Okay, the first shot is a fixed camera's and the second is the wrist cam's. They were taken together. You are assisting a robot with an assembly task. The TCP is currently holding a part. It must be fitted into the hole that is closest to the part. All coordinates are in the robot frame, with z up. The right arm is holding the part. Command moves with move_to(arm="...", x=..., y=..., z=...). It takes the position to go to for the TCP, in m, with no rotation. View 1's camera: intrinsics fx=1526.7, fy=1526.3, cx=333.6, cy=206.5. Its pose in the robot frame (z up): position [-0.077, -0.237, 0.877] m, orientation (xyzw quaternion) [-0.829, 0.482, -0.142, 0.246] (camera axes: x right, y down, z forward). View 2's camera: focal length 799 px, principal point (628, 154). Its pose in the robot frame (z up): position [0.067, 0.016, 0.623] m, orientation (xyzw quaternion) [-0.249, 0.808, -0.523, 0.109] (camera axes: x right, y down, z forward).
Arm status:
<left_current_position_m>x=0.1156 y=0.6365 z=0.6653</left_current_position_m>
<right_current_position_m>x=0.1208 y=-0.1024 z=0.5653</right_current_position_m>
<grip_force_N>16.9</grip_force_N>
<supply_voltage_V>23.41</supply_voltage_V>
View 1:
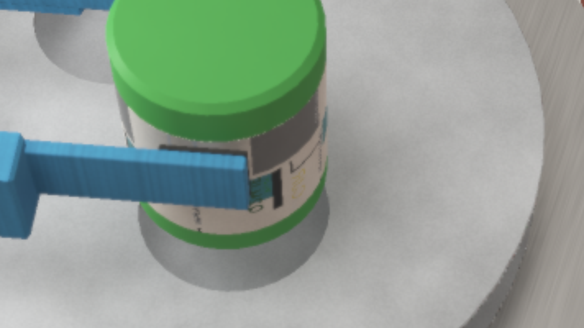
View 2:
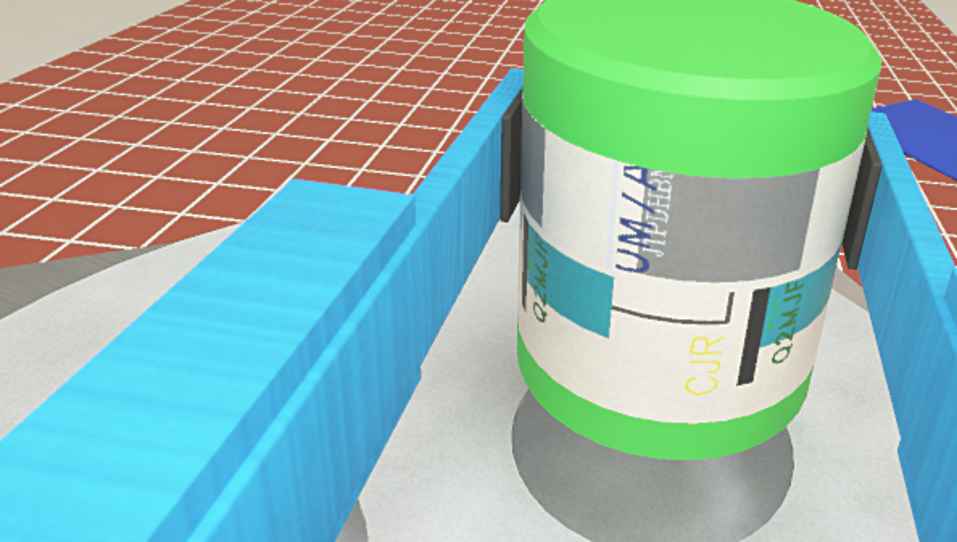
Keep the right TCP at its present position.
move_to(arm="right", x=0.1208, y=-0.1024, z=0.5653)
